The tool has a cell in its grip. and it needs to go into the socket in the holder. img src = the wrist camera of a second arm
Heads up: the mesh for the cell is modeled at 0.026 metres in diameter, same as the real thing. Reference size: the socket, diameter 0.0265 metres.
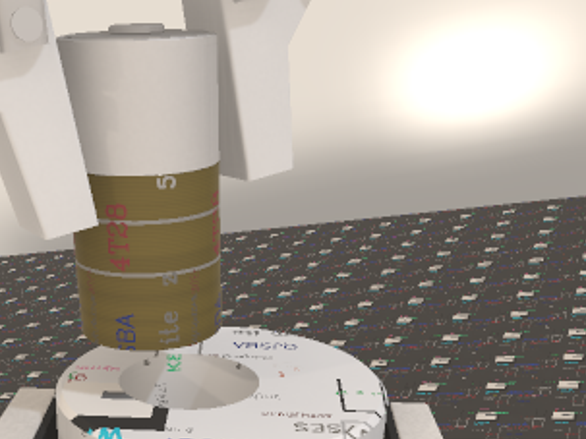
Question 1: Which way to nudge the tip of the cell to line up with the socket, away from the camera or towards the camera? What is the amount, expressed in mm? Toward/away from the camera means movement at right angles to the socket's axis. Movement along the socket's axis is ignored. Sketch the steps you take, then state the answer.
Tip at (151, 327), socket at (189, 379)
Gap along the axis ≈ 9.5 mm
Pushed straight in, it lands at (152, 374)
Its miss has a component of 5.8 px away from the camera
Scale that way ≈ 2.06 px/mm
Offset = 5.8 / 2.06 = 2.8 mm
=> Towards, 2.8 mm

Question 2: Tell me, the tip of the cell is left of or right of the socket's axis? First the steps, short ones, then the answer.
Tip at (151, 327), socket at (189, 379)
Gap along the axis ≈ 9.5 mm
Pushed straight in, it lands at (152, 374)
Its miss has a component of 37.0 px left
Scale that way ≈ 5.28 px/mm
Offset = 37.0 / 5.28 = 7.0 mm
=> Left

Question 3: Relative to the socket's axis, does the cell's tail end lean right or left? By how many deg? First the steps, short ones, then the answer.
Tip at (151, 327)
50 mm back along its center line: (136, 33)
If it were straight, that would be at (149, 33)
The difference has a component of 12.2 px left
At about 6.21 px/mm, that's 12.2 / 6.21 = 2.0 mm
Its tail end leans asin(2.0 / 50) = 2° that way, so its tip points right
=> Left, 2°

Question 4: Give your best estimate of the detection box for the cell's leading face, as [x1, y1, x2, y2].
[81, 304, 221, 352]

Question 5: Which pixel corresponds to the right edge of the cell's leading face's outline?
(221, 324)

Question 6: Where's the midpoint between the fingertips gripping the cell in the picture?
(157, 196)

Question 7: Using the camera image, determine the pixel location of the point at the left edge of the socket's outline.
(118, 379)

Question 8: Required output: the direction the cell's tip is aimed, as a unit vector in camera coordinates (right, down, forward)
[0.02, 0.89, 0.45]

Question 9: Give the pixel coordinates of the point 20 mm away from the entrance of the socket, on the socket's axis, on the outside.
(190, 276)

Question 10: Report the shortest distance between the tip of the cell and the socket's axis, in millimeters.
7.6 mm
